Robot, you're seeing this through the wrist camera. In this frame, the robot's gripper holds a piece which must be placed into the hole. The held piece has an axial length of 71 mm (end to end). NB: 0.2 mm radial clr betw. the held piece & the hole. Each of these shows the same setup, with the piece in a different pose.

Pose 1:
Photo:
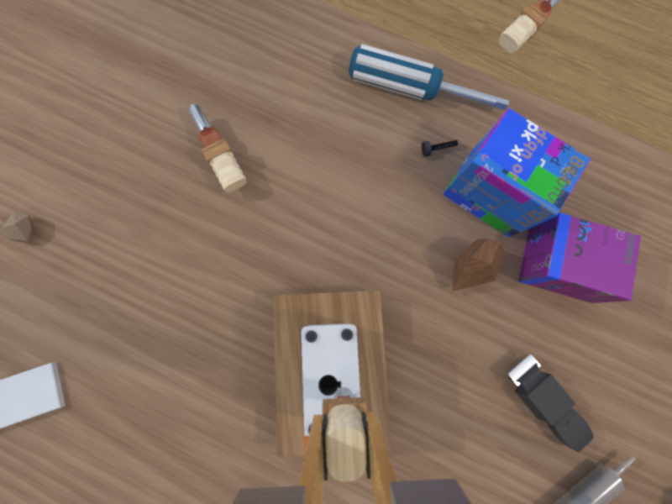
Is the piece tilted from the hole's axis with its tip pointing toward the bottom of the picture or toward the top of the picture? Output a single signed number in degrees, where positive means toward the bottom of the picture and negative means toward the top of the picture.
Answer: -3.3
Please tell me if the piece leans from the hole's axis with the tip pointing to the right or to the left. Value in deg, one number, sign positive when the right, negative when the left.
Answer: 1.9
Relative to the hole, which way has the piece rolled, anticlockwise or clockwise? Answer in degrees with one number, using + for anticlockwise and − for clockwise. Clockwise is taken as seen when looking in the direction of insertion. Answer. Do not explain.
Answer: 0.0
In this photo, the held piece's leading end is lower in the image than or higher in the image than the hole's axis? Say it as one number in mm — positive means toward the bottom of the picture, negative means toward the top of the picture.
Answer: 5
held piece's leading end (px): (343, 396)

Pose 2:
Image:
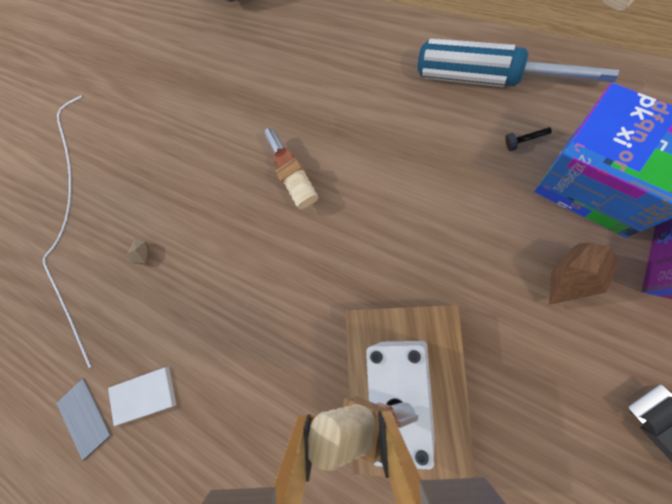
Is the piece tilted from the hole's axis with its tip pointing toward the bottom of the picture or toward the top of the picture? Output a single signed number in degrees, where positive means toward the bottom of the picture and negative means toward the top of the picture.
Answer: 3.8
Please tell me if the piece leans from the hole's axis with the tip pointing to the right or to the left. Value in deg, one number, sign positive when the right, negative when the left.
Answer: 18.5
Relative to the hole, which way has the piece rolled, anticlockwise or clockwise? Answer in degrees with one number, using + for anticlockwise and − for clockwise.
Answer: -14.2
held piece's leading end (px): (406, 413)

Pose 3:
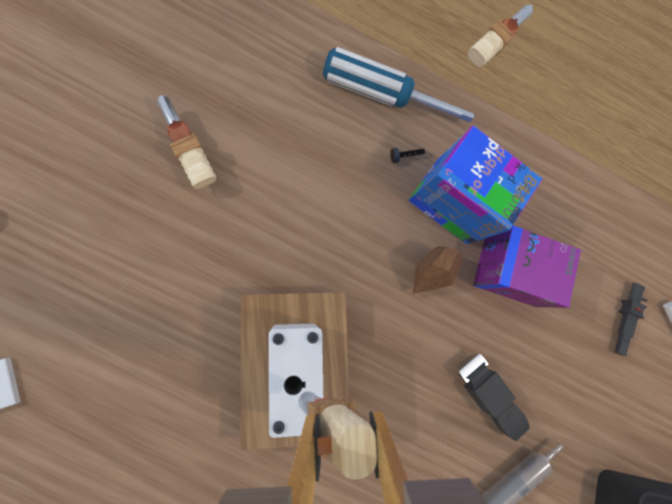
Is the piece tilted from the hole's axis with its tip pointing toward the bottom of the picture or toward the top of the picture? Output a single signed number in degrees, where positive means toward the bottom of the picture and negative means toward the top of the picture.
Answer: 0.9
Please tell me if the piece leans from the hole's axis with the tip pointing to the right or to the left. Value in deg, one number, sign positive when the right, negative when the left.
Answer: -11.5
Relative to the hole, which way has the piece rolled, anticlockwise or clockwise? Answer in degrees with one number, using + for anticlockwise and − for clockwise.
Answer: 1.2
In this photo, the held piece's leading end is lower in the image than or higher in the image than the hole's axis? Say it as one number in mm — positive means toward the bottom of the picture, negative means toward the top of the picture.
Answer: 3
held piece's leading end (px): (307, 401)

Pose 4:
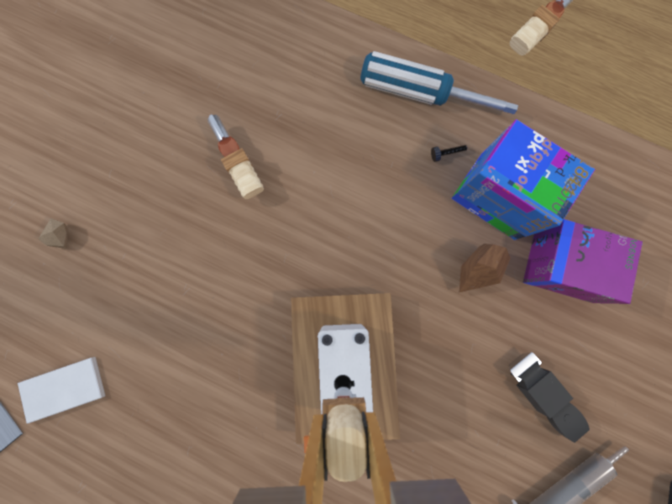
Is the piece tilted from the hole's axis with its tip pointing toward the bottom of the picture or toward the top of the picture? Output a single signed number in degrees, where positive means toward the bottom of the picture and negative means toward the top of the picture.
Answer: 0.0
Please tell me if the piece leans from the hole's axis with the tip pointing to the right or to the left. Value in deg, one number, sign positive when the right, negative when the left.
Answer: 0.0
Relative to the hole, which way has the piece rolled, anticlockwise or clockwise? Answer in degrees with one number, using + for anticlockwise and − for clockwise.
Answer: 0.0
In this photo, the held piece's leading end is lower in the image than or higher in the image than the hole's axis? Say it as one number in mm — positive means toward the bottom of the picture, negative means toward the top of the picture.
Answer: 0
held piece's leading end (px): (343, 396)

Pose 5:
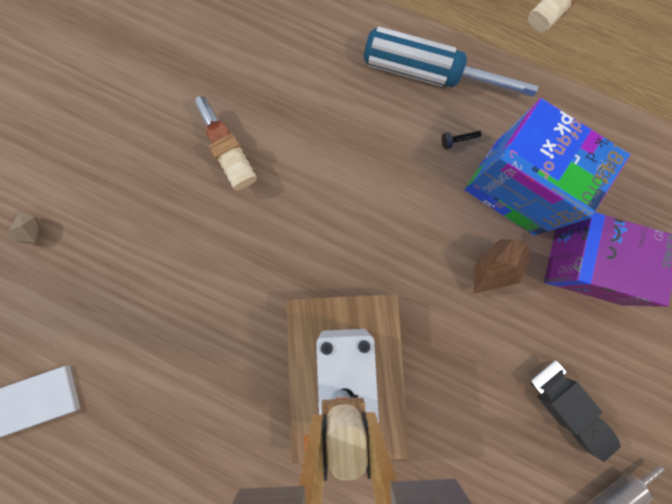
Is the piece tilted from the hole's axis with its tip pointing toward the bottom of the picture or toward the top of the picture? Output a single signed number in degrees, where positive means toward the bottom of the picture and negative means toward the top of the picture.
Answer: 1.3
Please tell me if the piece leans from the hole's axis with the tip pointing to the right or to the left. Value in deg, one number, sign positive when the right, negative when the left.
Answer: -1.5
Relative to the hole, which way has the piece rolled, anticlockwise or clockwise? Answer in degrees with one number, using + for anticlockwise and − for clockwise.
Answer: 0.0
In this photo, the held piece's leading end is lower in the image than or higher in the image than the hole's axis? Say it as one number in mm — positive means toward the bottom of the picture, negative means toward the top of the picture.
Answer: 0
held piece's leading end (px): (340, 399)

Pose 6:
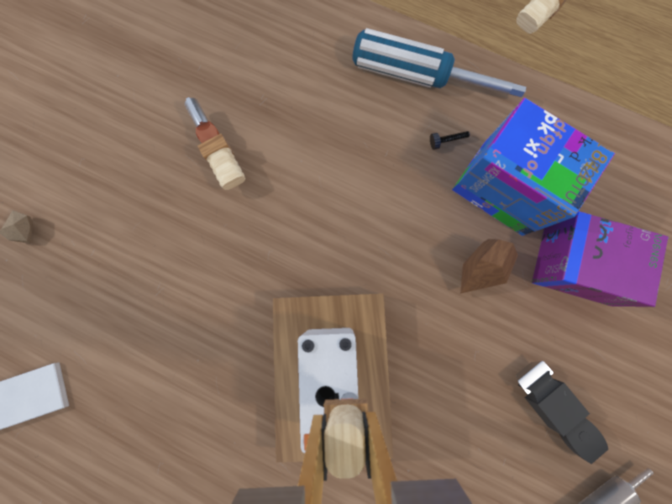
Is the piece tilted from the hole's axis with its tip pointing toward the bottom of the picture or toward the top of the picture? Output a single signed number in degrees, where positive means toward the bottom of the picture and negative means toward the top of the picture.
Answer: 2.3
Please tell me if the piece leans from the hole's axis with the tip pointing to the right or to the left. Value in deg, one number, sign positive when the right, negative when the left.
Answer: 2.5
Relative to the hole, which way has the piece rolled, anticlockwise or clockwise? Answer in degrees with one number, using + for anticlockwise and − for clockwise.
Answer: 0.3
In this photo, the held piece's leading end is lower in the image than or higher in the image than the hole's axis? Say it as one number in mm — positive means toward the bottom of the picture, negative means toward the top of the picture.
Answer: 3
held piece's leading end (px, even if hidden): (349, 402)

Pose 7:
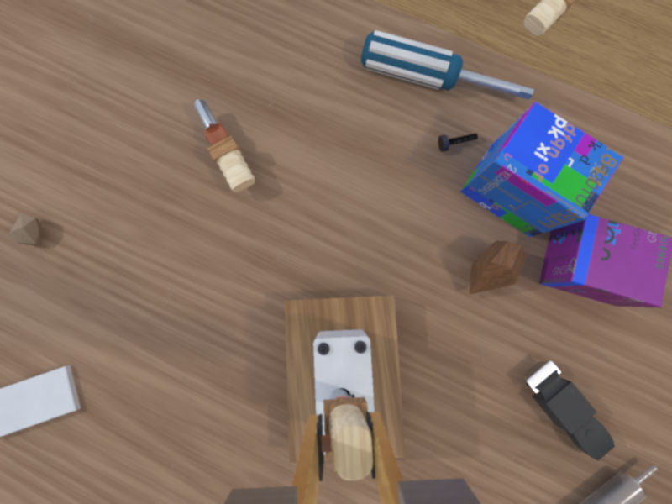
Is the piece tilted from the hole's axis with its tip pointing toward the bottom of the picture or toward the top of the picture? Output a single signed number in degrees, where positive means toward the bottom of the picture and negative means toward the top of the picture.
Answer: 0.9
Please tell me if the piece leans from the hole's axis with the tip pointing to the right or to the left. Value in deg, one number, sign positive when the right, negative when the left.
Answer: -3.9
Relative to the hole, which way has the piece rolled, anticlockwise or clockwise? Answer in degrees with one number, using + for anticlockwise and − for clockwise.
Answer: 0.0
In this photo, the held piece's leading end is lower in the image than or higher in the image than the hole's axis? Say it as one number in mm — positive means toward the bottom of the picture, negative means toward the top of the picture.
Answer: -1
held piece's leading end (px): (338, 398)

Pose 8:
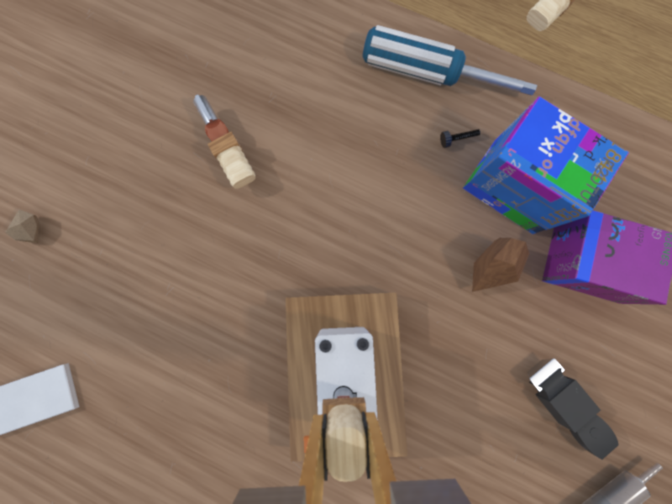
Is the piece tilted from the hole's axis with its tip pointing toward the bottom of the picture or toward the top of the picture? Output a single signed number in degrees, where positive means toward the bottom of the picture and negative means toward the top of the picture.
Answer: 0.0
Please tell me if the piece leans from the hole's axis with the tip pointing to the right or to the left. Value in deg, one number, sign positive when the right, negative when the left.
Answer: 0.1
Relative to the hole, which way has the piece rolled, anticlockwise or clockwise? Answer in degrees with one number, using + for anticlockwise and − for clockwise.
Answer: 0.0
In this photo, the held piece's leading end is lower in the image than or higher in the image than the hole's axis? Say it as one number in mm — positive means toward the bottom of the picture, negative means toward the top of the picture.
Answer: 0
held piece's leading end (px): (343, 396)
